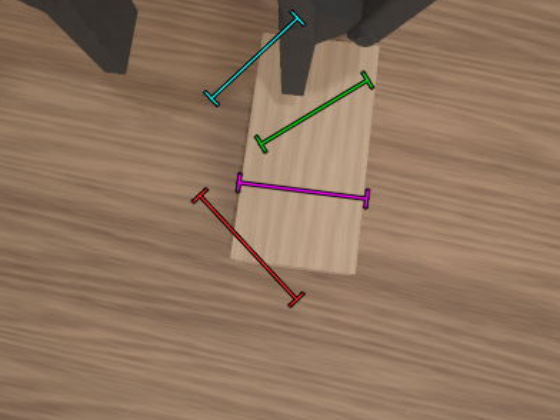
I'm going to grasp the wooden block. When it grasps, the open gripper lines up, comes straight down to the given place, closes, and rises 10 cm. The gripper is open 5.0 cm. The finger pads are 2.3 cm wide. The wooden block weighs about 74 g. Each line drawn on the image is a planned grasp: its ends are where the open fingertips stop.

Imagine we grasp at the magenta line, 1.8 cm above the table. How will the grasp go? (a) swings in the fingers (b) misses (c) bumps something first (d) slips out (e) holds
e
